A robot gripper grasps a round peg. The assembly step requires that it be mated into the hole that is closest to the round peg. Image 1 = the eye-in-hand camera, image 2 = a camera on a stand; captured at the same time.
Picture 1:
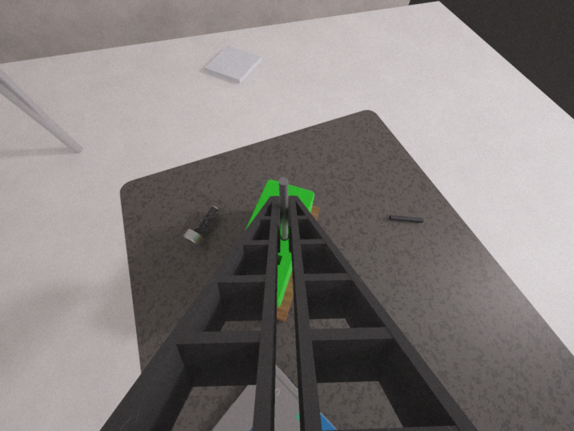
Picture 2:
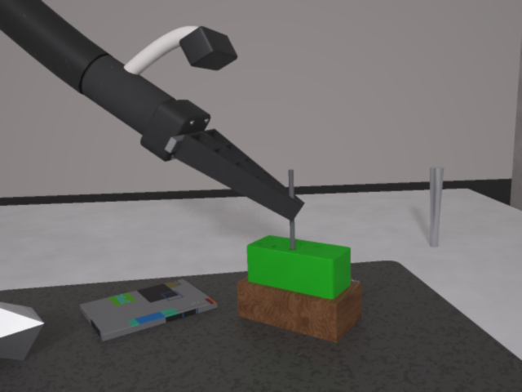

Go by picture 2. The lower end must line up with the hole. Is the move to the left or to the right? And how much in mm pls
0.0 mm

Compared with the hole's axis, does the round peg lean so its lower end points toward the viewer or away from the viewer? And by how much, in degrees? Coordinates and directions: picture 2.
0°

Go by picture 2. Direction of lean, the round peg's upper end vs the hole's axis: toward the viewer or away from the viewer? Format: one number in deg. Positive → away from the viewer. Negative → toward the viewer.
0

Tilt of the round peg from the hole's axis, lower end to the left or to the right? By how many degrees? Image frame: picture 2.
0°
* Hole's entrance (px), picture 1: (284, 236)
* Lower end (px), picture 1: (284, 236)
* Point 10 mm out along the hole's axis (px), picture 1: (284, 231)
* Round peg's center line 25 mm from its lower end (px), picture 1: (284, 222)
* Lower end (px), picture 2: (292, 248)
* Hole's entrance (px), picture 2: (292, 249)
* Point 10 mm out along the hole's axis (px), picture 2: (292, 237)
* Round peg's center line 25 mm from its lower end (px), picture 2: (292, 221)
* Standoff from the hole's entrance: 0.2 mm
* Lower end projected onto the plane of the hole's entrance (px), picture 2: (292, 249)
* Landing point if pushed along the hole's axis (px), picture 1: (284, 236)
